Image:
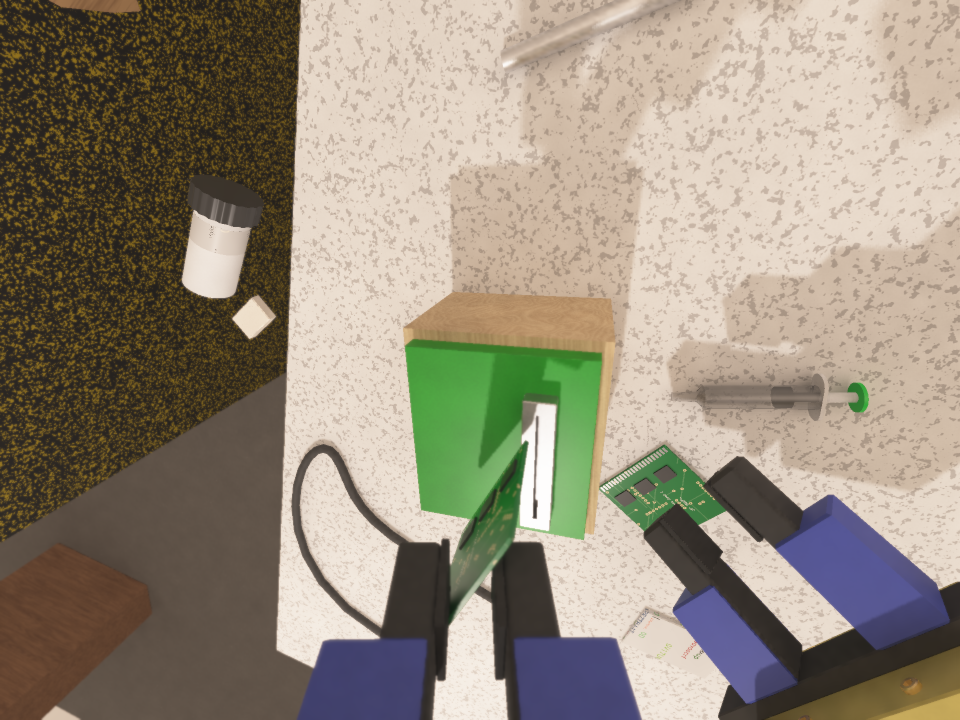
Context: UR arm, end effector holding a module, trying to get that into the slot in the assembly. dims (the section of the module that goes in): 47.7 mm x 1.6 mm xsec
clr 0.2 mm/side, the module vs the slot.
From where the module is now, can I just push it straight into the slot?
No. Tilt the module's tail end 2.9° left and 8.5° farther from the camera, pivoting on its leading end. Twist it 29.1° counterclockwise, as seen from its tail end. Shift the module 0.0134 m right and 0.0072 m closer to the camera. Then push it straight in.

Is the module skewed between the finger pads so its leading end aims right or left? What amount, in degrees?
11.4° right

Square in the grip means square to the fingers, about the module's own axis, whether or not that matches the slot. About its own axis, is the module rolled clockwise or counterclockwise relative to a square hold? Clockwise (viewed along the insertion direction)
Clockwise
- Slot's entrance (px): (536, 470)
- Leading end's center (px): (494, 488)
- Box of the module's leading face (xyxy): [463, 440, 528, 531]
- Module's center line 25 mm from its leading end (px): (482, 531)
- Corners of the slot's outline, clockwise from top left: (535, 415), (541, 416), (537, 519), (532, 518)
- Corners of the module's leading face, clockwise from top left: (524, 440), (528, 442), (466, 531), (463, 529)
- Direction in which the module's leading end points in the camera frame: [0.18, -0.26, 0.95]
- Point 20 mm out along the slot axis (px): (528, 506)
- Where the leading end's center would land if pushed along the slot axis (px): (499, 473)
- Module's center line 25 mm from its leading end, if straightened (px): (476, 538)
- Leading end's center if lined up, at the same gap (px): (533, 485)
